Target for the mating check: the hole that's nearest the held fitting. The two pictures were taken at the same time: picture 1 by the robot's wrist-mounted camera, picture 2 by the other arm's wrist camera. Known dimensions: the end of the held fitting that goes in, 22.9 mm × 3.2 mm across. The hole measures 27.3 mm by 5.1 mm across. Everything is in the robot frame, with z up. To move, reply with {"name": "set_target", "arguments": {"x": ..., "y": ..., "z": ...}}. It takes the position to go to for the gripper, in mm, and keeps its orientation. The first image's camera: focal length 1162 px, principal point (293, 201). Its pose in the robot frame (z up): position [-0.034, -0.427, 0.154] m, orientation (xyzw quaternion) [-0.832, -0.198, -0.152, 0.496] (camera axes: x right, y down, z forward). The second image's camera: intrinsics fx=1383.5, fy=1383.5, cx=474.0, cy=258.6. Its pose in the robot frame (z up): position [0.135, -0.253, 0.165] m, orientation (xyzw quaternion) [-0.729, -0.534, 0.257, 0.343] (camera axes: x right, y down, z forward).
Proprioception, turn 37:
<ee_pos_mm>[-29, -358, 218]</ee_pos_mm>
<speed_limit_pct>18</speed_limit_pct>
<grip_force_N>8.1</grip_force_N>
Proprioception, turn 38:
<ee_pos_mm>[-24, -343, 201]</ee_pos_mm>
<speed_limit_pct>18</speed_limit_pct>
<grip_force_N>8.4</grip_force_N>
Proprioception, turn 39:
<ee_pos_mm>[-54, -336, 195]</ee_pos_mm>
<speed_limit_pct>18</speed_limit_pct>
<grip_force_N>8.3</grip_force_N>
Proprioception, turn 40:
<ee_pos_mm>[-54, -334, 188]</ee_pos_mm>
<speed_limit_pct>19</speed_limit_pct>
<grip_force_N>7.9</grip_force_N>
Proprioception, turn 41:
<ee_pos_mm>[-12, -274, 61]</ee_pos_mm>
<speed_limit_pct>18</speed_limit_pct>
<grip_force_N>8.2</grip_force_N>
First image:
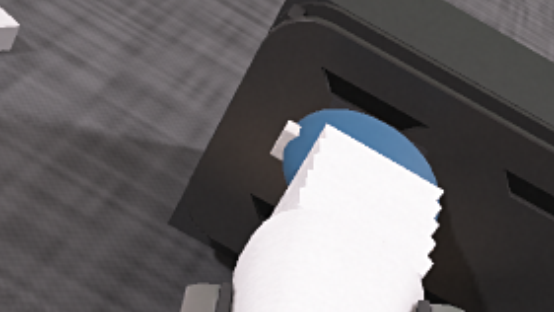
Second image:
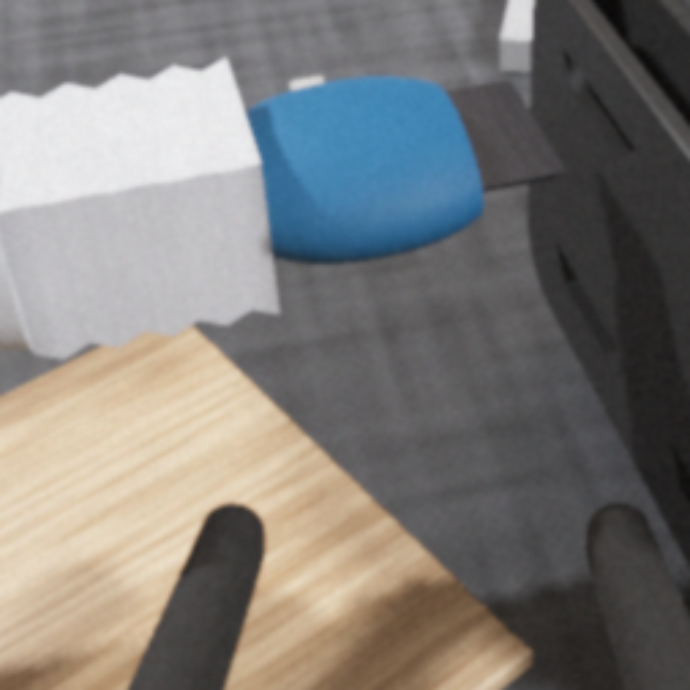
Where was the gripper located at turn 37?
[-29, -358, 218]

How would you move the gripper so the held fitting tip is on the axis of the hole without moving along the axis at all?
{"name": "set_target", "arguments": {"x": -15, "y": -274, "z": 61}}

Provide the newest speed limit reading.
18%
